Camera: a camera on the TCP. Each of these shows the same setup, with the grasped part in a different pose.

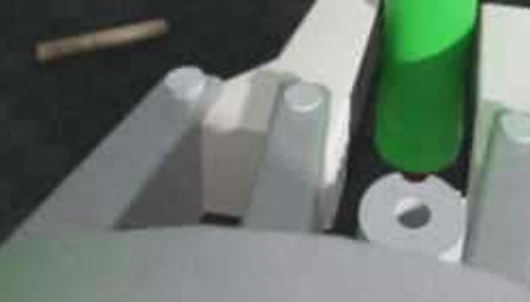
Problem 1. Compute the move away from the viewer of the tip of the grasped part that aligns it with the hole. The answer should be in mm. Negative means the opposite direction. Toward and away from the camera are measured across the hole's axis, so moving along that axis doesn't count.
0

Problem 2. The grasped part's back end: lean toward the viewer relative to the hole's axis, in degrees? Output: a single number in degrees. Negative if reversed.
0
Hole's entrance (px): (412, 213)

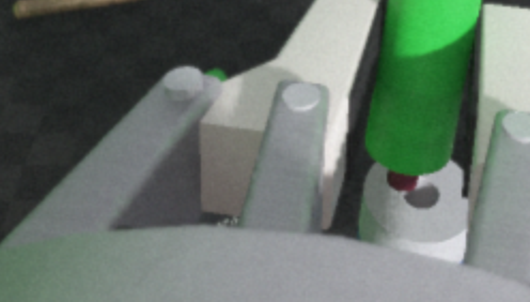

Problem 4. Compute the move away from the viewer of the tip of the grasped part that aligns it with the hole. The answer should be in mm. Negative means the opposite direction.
-1

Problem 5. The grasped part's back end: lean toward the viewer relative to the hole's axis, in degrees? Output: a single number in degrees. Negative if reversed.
-8
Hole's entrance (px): (420, 192)

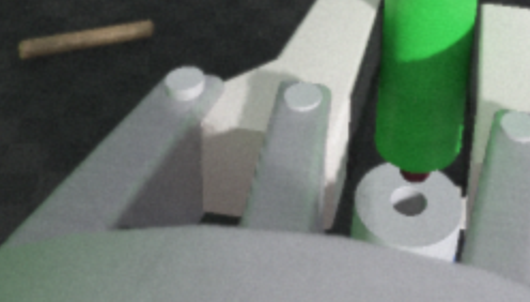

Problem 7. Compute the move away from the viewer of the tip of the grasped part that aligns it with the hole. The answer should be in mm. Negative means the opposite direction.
0

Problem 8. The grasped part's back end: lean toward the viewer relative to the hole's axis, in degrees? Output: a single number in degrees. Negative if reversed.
2
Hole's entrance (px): (408, 201)
